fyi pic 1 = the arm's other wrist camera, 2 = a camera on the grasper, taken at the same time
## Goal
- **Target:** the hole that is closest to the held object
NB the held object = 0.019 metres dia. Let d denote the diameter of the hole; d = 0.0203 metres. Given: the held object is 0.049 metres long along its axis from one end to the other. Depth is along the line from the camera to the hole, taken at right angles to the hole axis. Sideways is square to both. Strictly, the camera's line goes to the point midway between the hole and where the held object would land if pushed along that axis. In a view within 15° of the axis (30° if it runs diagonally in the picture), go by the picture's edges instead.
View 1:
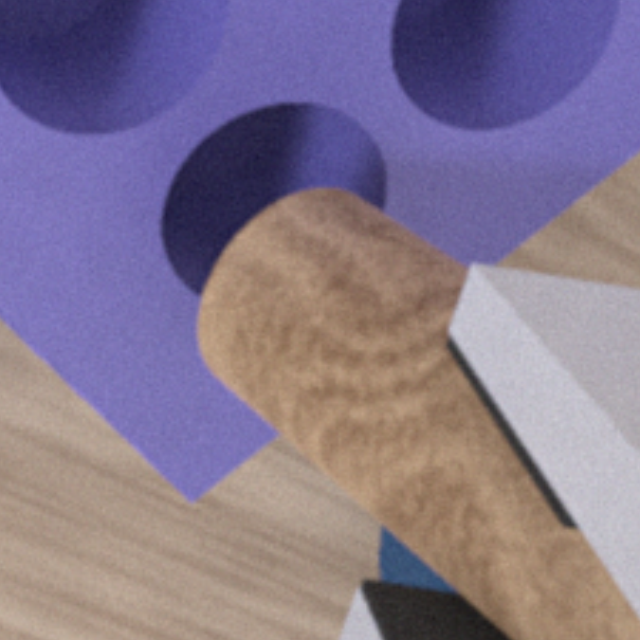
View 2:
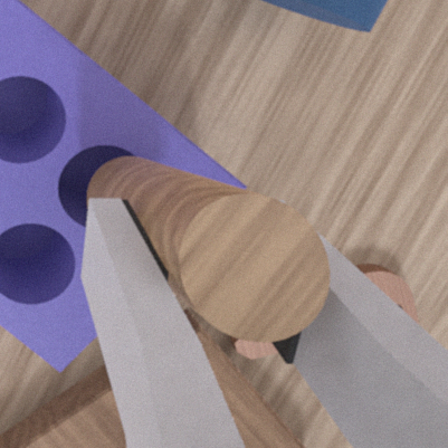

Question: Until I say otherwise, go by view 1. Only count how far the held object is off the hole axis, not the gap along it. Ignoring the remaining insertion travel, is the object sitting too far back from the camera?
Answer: Yes.
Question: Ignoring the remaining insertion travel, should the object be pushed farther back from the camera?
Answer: No.
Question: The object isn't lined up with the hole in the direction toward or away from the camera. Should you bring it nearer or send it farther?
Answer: Nearer
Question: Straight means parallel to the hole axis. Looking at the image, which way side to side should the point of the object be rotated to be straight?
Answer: Right
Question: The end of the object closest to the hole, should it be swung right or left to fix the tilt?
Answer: It should be swung right.
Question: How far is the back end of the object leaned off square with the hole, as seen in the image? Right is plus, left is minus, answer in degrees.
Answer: 11°
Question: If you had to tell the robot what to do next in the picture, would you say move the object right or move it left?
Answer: I'd say move it right.
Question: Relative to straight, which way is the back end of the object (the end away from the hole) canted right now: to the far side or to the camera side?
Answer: Far side
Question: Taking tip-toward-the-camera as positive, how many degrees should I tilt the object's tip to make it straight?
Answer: -11 degrees
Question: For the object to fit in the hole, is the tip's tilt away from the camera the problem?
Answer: No
